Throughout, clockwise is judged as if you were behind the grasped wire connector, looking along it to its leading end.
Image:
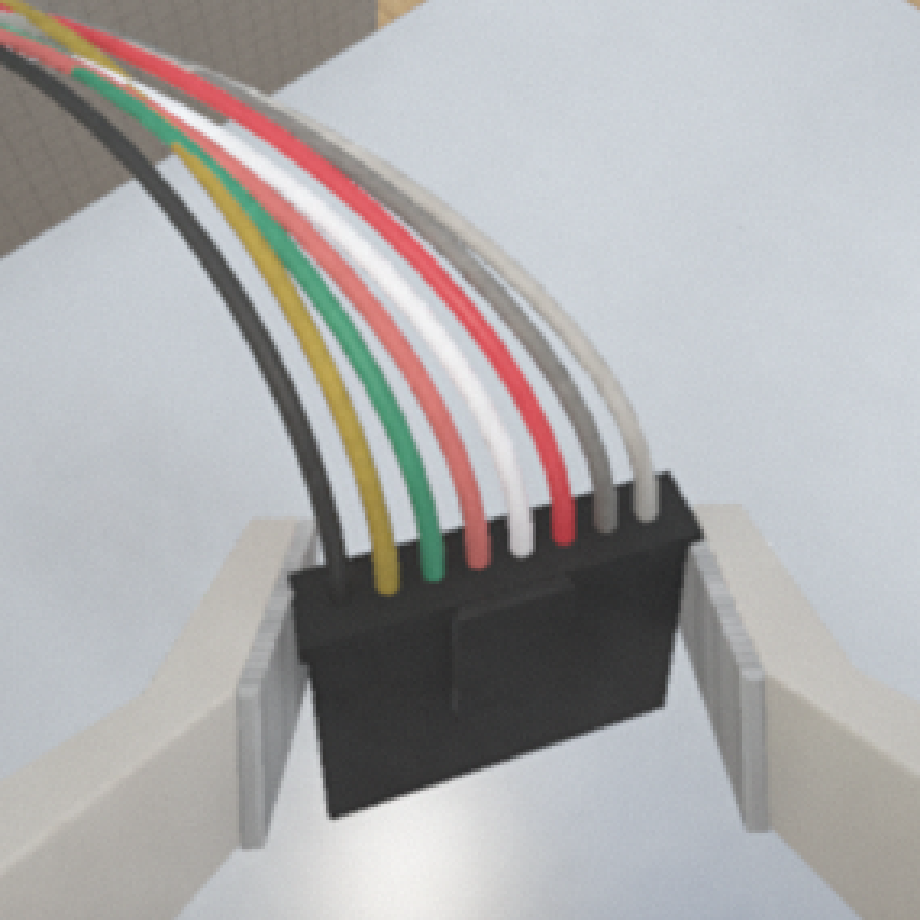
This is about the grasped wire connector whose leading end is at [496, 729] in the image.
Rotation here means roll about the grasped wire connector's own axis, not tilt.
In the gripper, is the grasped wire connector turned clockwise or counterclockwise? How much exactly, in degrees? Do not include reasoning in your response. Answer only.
16 degrees counterclockwise

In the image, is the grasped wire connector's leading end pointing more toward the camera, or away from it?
Away
